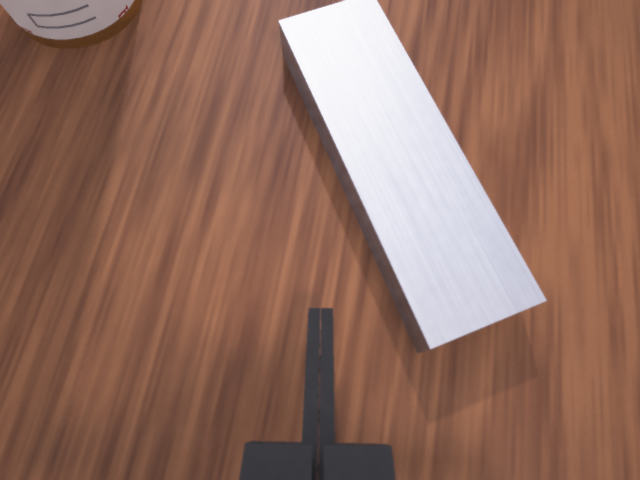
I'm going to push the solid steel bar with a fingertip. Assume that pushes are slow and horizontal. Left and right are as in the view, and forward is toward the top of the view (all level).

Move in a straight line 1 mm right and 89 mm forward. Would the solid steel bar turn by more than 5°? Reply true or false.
true

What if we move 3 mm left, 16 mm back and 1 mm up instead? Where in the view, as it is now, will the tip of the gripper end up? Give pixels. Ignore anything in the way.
(311, 382)

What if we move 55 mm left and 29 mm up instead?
(84, 309)

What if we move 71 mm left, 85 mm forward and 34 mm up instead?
(70, 10)
